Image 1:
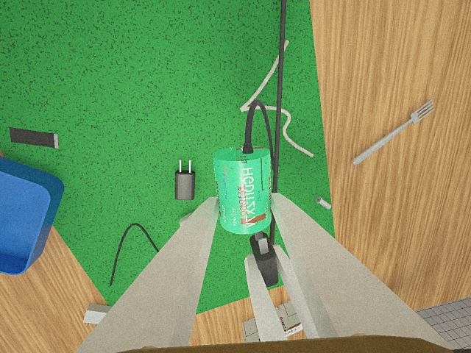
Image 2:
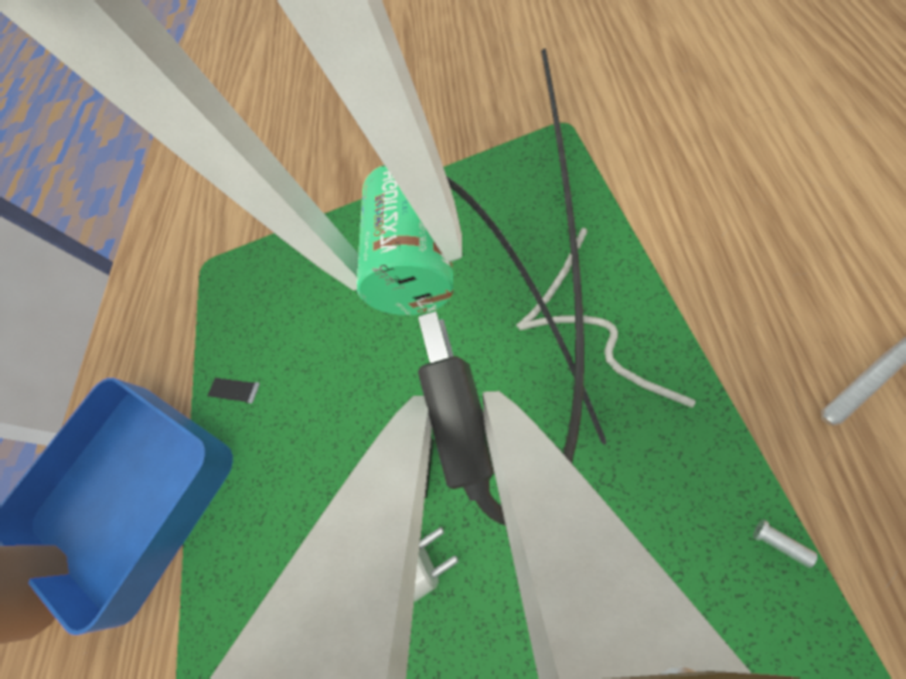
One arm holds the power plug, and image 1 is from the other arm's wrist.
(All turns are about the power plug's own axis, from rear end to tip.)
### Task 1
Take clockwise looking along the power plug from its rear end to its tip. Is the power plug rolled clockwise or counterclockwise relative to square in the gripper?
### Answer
Counterclockwise
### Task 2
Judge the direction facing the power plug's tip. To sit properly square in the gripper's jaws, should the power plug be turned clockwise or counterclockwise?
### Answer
Counterclockwise
